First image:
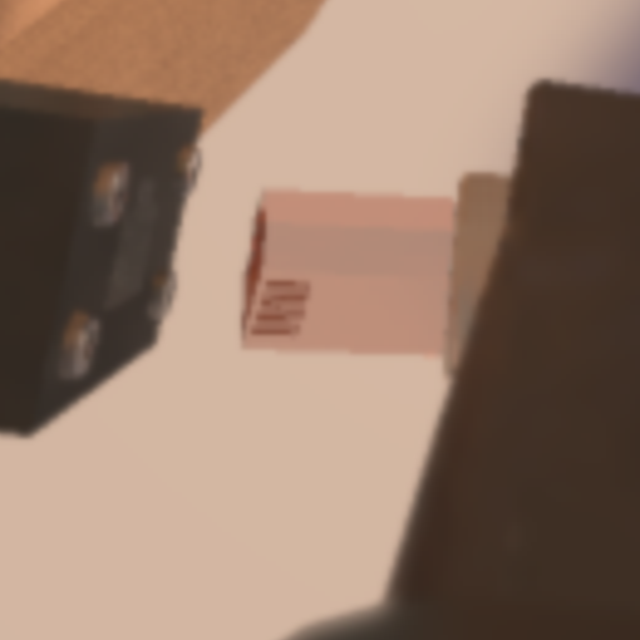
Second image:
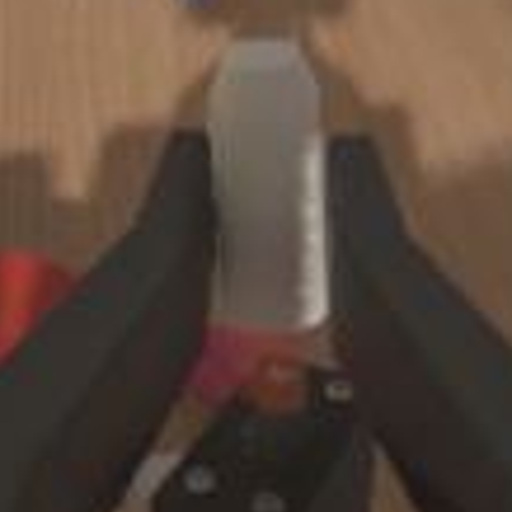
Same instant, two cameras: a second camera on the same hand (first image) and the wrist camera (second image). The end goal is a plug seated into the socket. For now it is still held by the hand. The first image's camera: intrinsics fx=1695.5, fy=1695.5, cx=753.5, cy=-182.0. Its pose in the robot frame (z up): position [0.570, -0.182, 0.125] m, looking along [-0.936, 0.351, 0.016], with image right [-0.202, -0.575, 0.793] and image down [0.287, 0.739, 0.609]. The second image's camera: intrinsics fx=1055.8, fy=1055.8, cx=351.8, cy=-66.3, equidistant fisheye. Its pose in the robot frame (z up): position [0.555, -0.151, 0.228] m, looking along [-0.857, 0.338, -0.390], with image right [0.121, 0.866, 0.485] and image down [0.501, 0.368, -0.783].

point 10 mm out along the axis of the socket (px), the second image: (282, 384)
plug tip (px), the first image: (254, 268)
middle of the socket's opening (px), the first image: (133, 254)
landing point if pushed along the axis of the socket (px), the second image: (280, 434)
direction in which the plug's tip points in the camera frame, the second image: [0.02, 0.98, 0.20]
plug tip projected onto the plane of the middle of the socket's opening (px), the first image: (134, 252)
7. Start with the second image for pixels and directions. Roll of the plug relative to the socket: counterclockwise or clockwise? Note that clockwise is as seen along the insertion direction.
counterclockwise
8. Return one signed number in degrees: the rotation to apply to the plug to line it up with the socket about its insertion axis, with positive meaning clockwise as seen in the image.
24
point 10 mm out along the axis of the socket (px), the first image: (265, 272)
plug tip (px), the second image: (281, 388)
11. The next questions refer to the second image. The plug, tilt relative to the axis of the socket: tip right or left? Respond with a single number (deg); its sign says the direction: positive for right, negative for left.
4
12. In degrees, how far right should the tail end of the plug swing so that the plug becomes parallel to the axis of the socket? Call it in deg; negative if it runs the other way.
4
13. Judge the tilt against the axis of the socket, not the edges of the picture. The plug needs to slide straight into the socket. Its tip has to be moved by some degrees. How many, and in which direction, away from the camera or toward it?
4 degrees, away from the camera.
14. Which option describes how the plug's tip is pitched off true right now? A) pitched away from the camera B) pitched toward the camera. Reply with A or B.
B
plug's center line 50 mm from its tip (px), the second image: (262, 60)
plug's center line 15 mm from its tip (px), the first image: (451, 277)
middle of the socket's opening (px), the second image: (281, 434)
